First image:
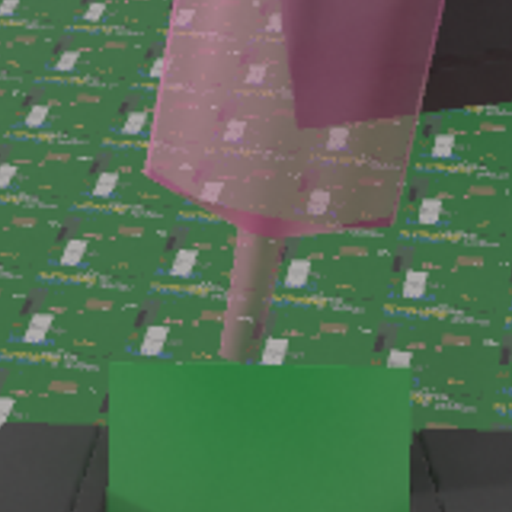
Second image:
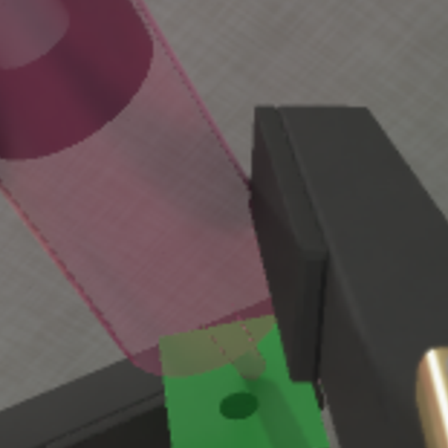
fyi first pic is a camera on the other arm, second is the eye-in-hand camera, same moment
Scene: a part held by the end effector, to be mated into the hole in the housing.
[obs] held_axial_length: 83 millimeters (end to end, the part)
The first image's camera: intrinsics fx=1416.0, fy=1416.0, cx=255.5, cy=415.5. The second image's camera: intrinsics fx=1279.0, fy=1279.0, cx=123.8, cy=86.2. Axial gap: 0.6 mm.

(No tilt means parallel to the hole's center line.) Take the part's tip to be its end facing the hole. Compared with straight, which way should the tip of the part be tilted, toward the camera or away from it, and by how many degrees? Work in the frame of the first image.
Toward the camera, 16°
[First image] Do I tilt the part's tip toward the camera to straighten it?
Yes.
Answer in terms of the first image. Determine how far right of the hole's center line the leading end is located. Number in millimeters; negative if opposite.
-4.7
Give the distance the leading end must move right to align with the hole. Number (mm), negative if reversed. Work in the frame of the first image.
4.7
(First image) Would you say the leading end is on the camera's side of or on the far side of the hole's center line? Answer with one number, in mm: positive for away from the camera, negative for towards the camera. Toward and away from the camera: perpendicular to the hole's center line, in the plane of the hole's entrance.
2.3
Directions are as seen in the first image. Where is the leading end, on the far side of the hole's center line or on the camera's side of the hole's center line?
Far side
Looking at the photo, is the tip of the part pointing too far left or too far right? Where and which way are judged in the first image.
It's pointing too far left.
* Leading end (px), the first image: (237, 356)
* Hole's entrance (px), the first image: (295, 365)
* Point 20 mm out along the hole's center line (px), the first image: (299, 115)
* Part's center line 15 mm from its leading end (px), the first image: (273, 176)
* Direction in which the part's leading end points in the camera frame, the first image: [-0.19, 0.93, 0.30]
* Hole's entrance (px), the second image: (238, 405)
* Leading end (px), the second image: (252, 368)
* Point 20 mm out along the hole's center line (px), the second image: (207, 250)
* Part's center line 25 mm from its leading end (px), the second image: (154, 222)
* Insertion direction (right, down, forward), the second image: [0.20, 0.88, 0.44]
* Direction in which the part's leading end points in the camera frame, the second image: [0.44, 0.70, 0.57]
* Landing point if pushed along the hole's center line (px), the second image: (253, 373)
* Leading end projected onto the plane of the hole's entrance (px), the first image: (237, 364)
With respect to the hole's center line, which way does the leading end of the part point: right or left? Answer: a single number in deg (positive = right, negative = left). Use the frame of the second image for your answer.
16
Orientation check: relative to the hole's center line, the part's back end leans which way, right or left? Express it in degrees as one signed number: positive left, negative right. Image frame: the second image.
16
